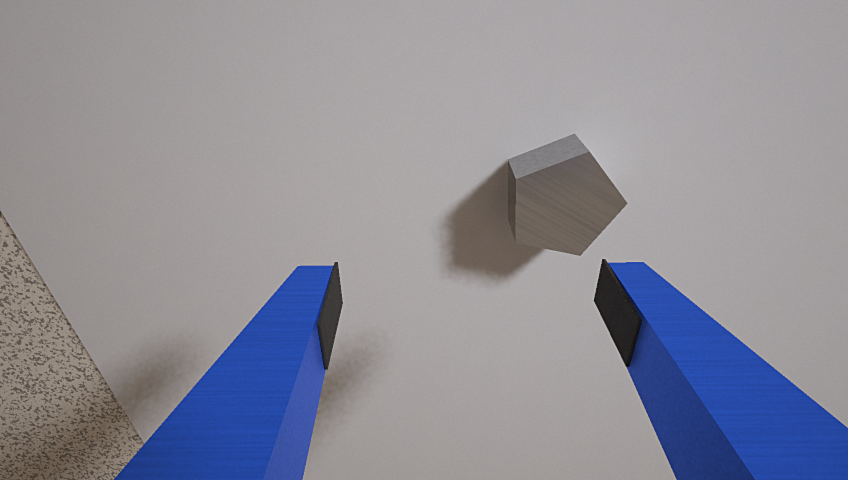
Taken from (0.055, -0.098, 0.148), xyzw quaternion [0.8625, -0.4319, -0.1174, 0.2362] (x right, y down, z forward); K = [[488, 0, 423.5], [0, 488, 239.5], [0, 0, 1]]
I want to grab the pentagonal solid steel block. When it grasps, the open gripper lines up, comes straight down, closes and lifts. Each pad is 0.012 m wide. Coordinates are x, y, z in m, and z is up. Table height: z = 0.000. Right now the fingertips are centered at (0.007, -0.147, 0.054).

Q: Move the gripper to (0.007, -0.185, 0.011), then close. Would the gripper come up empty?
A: Yes.
